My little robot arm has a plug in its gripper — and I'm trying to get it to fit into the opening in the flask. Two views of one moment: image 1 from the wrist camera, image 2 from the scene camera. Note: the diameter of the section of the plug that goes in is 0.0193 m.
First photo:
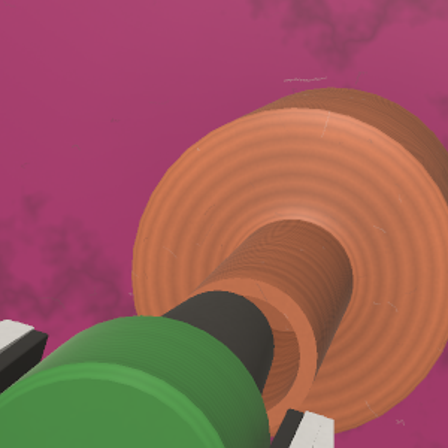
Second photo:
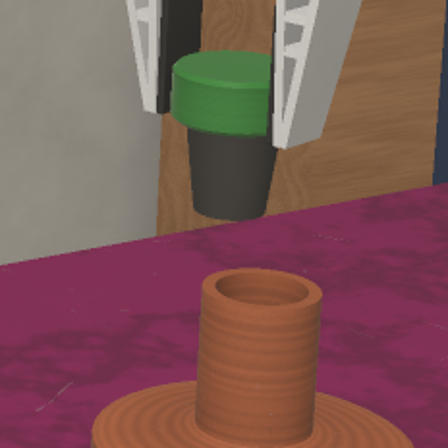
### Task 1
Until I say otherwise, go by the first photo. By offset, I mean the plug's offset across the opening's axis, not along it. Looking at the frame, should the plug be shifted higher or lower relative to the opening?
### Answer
Lower
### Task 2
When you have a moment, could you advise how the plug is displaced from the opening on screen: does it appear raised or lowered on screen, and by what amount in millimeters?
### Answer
Raised, 11.7 mm
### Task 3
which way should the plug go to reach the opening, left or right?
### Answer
left
